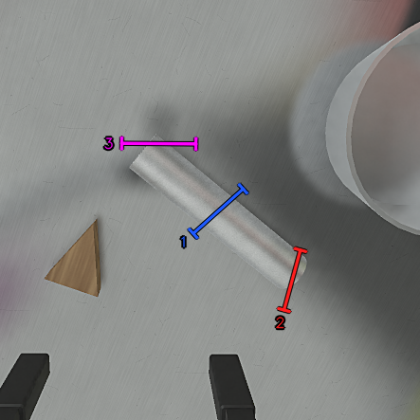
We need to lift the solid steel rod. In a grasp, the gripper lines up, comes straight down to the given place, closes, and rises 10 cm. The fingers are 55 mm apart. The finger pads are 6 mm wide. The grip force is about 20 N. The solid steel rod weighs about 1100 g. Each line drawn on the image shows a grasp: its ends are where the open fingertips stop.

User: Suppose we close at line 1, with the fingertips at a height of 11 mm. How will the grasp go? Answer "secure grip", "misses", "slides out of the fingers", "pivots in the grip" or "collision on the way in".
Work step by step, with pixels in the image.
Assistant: Open fingertips: (193, 233) and (243, 188)
Way in: clear.
The fingers overlap it by 23 mm from their tips.
Width at the pads: 34 mm
Once gripped, the pads press on it about 5° from head-on.
Weight: about 1100 g
Center of mass: (219, 213), 1 mm horizontally from the middle of where it's gripped
The pads can hold that.
Answer: secure grip
